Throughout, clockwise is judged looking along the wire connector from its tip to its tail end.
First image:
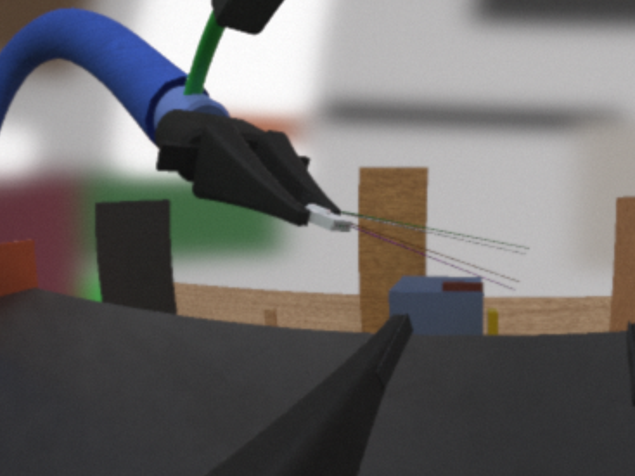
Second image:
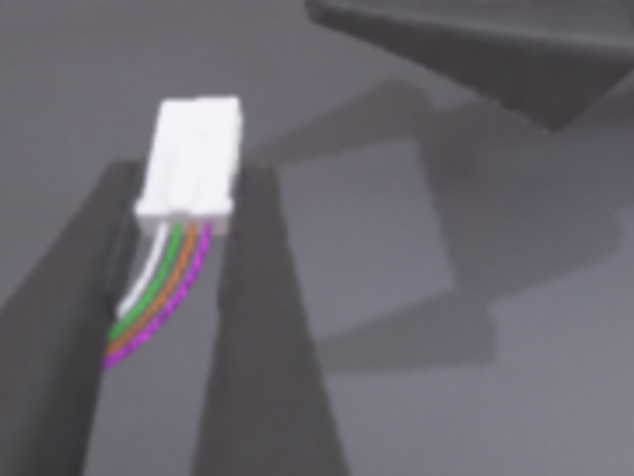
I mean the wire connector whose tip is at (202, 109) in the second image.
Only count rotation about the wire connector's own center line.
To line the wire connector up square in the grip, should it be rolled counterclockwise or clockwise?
Counterclockwise
